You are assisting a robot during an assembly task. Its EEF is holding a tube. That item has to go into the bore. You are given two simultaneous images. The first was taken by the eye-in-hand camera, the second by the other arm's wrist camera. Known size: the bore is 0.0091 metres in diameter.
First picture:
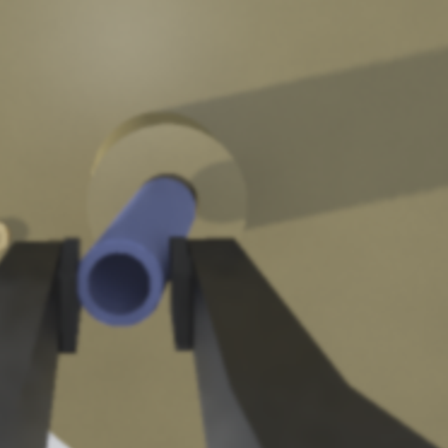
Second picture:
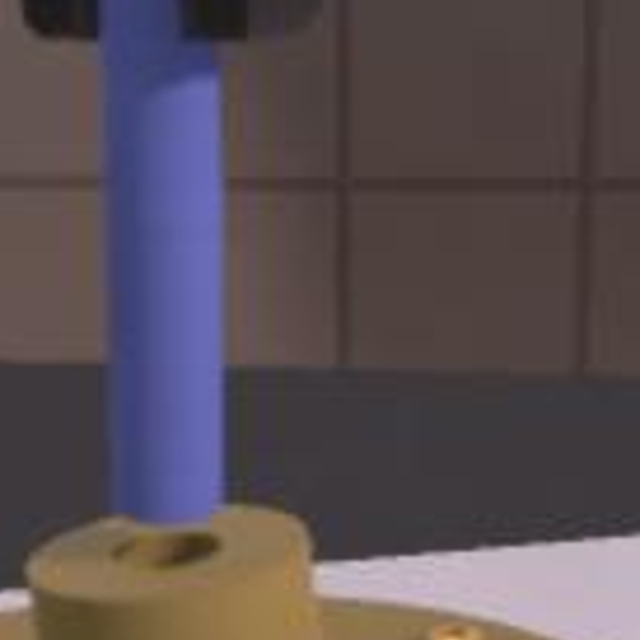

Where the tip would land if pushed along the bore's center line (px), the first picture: [162, 205]
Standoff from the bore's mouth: 4.0 mm
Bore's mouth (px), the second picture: [166, 550]
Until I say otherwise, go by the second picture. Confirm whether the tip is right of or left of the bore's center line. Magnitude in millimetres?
Right, 0.6 mm
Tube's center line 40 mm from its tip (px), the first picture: [127, 270]
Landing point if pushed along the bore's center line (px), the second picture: [173, 551]
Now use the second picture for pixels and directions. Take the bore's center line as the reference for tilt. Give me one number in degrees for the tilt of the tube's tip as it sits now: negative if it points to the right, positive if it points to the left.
+6°
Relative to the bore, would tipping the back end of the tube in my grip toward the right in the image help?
No
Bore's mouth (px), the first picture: [167, 204]
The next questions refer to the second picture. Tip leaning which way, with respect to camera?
Away from the camera.
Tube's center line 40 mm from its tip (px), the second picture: [159, 9]
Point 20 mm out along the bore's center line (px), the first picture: [173, 227]
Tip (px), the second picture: [167, 504]
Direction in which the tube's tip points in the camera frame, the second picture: [0.07, 0.89, 0.44]
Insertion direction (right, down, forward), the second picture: [0.16, 0.92, 0.35]
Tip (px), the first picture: [163, 209]
